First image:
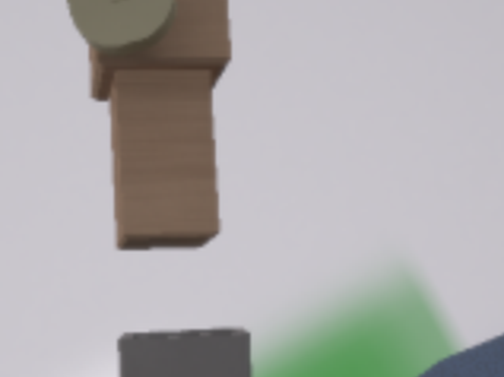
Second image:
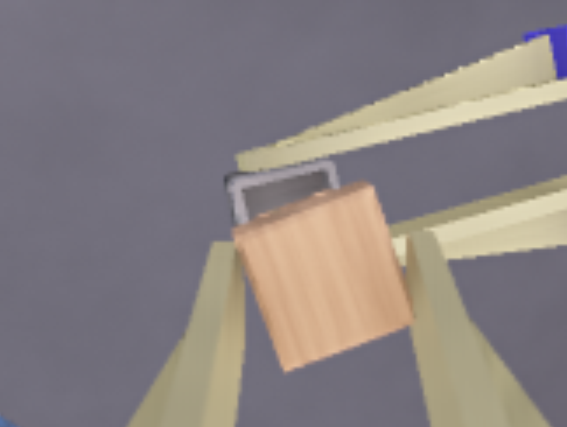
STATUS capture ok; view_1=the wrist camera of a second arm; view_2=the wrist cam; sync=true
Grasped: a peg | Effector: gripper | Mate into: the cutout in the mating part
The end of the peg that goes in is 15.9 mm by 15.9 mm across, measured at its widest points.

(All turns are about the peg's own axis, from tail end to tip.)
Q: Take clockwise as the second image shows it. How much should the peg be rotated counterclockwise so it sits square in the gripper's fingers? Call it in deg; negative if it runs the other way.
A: -17

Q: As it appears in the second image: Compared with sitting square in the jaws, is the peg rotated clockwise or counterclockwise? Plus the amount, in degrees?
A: Counterclockwise, 17°

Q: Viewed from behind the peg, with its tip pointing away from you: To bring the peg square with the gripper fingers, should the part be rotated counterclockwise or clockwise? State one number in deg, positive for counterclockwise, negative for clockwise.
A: -17
